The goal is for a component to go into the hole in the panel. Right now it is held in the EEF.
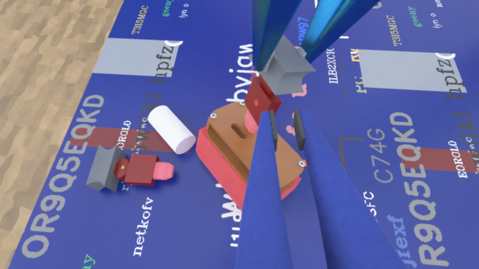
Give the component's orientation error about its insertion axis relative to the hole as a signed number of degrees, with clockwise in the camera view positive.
16°
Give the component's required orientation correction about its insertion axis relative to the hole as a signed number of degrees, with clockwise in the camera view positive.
-16°
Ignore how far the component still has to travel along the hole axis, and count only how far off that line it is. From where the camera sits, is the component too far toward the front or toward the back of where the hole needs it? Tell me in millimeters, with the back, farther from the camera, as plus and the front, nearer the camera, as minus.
+6 mm
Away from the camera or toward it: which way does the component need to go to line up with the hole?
toward
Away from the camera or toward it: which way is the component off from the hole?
away
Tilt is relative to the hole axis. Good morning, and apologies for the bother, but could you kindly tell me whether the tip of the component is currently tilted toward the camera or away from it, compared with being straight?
Toward
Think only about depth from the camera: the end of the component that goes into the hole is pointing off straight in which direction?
Toward the camera
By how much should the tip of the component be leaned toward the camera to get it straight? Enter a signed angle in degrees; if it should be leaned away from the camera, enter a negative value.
-3°
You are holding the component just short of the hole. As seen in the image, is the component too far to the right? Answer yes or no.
Yes
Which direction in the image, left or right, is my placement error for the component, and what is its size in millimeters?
Right, 7 mm
